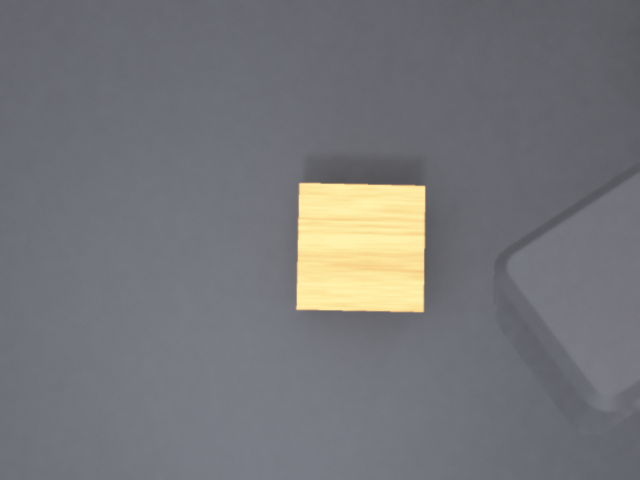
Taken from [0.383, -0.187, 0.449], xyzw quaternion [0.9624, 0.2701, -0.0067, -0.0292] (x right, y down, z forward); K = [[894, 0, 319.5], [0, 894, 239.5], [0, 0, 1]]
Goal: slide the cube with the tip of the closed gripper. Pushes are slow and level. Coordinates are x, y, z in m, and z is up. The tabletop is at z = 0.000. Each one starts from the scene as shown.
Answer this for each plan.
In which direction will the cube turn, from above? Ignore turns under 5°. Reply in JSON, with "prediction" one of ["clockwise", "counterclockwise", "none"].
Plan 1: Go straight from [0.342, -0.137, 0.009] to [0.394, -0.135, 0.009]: {"prediction": "clockwise"}
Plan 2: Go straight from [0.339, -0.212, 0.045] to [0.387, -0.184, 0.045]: {"prediction": "counterclockwise"}
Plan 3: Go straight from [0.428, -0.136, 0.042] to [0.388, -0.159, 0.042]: {"prediction": "none"}
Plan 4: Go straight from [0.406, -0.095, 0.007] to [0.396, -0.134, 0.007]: {"prediction": "none"}
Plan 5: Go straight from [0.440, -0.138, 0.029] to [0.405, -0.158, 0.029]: {"prediction": "clockwise"}
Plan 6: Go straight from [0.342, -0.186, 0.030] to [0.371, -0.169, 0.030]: {"prediction": "none"}
